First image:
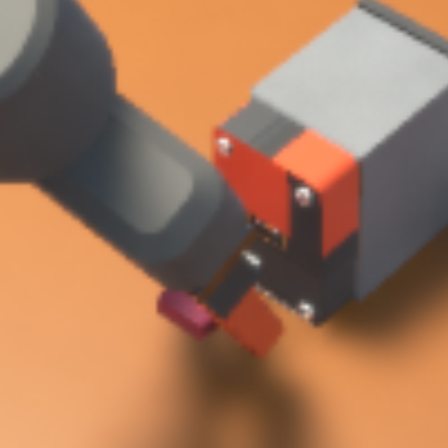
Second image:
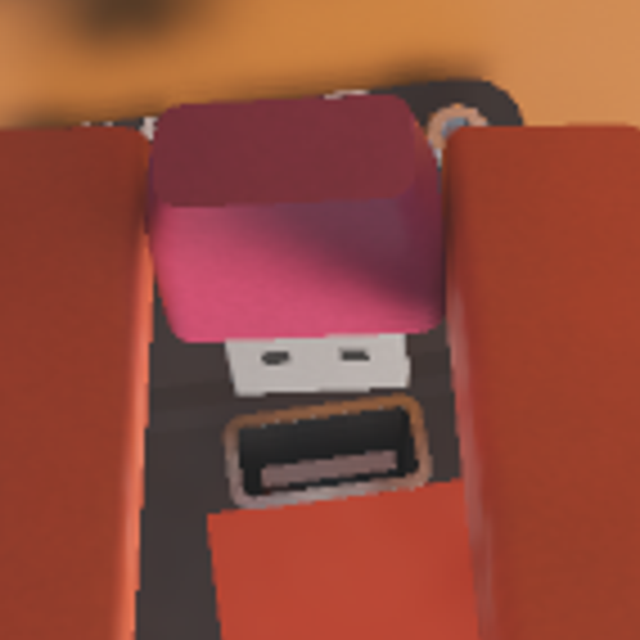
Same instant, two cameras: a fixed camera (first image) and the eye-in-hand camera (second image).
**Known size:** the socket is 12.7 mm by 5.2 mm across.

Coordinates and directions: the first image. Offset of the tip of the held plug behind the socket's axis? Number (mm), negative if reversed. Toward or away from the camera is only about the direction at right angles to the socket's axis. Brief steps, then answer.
The first image: leading end at [243, 255], socket at [265, 230]
The second image: leading end at [320, 361], socket at [326, 451]
Let g be the gap along the axis, d the offset away from the first image's camera, and s the offset downward in the first image
s ≈ 1.4 mm
In the first image it looks 9.2 mm out along the axis: 0.87 g + 0.5 d = 9.2
In the second image it looks 5.9 mm out along the axis: 0.4 g + 0.85 d + 0.35 s = 5.9
Solving: g = 9.5 mm, d = 1.9 mm
=> 1.9
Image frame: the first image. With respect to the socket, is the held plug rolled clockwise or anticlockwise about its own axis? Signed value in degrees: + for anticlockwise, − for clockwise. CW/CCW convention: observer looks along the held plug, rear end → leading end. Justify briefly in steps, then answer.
Across its leading end, its midline runs from [227, 244] to [260, 265]
Matched to the socket, that would run from [227, 246] to [260, 264]
So it's rolled about 8° clockwise
=> -8
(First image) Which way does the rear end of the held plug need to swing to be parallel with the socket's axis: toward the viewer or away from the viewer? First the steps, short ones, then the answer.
If it were straight, the held plug would be seen about 61° from end-on
It's seen about 58° from end-on
Its rear end leans 61 - 58 = 3° toward the viewer, so its leading end points away from the viewer
=> Away
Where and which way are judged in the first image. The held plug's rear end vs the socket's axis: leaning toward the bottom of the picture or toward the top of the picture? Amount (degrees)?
4° down
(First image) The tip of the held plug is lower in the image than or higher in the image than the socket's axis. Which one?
Lower
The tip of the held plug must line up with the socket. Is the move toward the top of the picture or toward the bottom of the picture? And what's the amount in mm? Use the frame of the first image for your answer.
1.4 mm up
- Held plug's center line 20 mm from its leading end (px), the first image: [200, 297]
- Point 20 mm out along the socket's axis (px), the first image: [218, 269]
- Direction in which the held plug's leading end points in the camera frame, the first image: [0.60, -0.62, 0.50]
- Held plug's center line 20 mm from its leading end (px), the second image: [296, 226]
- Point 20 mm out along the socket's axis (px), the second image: [330, 323]
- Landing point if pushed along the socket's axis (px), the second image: [319, 420]
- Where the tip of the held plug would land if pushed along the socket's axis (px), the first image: [266, 236]
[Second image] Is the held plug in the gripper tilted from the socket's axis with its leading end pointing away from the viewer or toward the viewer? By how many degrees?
1° away
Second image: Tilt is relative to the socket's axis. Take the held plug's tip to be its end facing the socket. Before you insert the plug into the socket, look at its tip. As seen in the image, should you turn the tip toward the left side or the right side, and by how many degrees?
The left side, 5 degrees
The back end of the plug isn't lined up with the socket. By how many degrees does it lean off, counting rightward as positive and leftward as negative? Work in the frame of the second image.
-5°
